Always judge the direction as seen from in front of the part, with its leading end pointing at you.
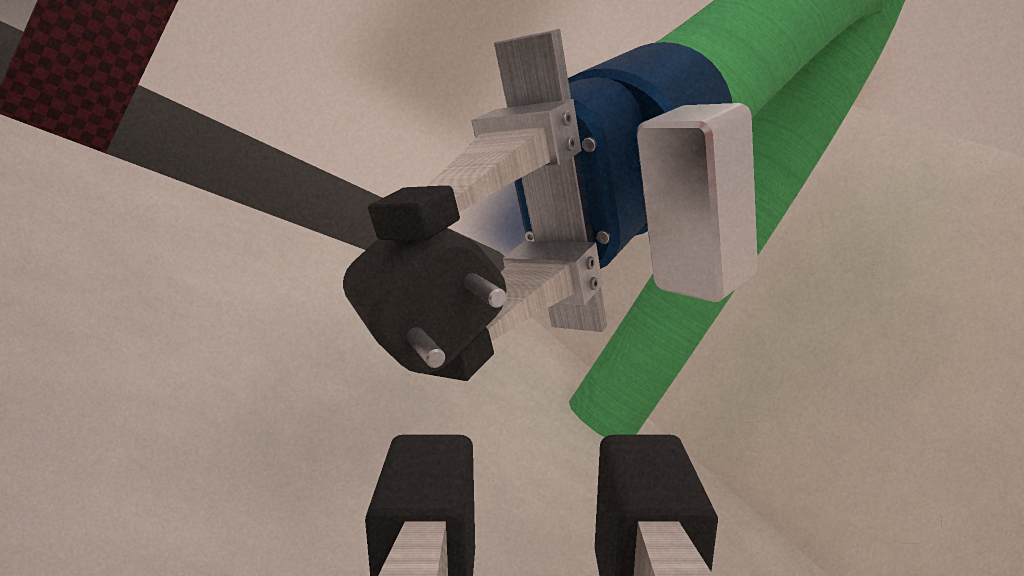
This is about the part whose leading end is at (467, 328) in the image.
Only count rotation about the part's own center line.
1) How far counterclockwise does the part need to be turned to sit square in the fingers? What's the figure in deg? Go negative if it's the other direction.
-24.5
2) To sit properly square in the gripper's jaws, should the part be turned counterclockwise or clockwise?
Clockwise
